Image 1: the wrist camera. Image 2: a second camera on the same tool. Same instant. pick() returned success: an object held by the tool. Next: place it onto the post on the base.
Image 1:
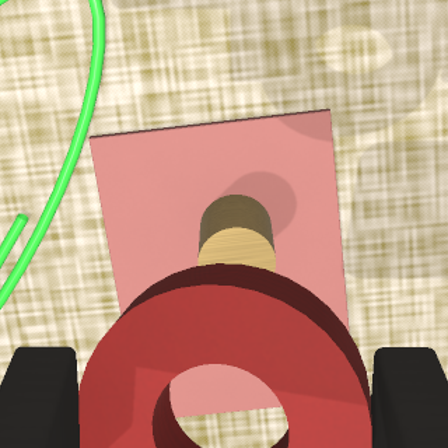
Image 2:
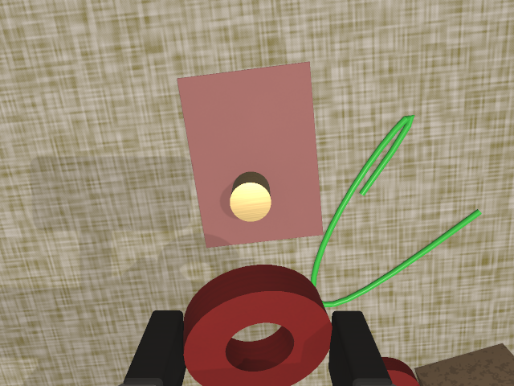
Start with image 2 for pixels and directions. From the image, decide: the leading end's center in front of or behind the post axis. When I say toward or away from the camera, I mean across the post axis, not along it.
Behind
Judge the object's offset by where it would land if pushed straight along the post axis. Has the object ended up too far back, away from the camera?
Yes
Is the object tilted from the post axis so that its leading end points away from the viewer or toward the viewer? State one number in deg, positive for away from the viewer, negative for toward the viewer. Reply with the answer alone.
-11.7
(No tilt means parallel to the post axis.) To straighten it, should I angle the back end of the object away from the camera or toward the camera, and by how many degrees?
Toward the camera, 11.7 degrees
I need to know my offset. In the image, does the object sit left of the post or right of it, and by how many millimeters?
Right of it, 2.3 mm
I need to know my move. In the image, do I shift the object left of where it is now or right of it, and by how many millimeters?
Left of it, 2.3 mm
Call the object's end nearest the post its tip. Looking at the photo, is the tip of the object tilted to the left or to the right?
To the left.
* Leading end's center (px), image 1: (231, 396)
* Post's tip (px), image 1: (237, 263)
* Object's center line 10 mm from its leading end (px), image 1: (220, 429)
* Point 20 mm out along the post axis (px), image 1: (238, 308)
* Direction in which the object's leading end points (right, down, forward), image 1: [0.16, -0.10, 0.98]
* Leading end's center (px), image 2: (254, 318)
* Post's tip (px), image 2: (250, 202)
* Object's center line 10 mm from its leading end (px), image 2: (259, 346)
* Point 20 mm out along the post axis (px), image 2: (249, 218)
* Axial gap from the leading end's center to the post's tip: 66.6 mm
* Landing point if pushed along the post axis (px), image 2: (254, 230)
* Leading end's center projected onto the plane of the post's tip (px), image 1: (228, 210)
